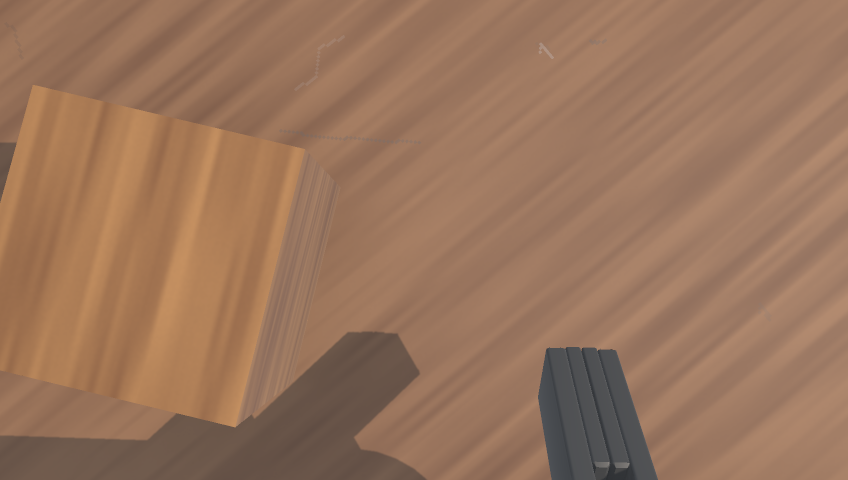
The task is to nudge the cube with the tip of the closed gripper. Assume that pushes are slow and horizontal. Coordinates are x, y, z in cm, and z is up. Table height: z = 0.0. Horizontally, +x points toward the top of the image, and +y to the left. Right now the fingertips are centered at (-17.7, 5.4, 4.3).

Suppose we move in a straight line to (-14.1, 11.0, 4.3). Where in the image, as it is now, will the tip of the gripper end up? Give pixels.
(248, 163)

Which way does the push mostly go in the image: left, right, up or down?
left

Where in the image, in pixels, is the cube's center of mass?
(184, 257)

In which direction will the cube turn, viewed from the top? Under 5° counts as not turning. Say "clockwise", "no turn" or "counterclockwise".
counterclockwise

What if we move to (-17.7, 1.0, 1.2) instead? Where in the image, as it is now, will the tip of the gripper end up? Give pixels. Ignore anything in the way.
(745, 351)

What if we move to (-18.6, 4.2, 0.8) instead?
(591, 387)

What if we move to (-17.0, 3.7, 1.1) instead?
(618, 315)

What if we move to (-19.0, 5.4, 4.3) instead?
(576, 443)
